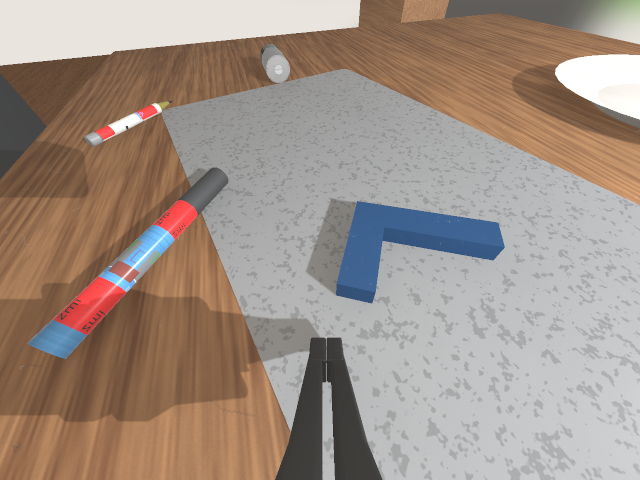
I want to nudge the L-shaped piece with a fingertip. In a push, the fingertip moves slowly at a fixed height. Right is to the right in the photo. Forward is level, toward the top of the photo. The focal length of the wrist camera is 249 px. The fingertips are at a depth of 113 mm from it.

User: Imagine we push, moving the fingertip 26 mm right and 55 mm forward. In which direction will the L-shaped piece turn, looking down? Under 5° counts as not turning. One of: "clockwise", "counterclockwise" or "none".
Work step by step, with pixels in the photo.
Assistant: The push goes from (326, 347) to (367, 250).
In the photo, it goes mostly up.
The center of mass is at (402, 238).
The push's line passes left of the center of mass.
Pushing up, left of the center of mass, turns it clockwise.
Answer: clockwise
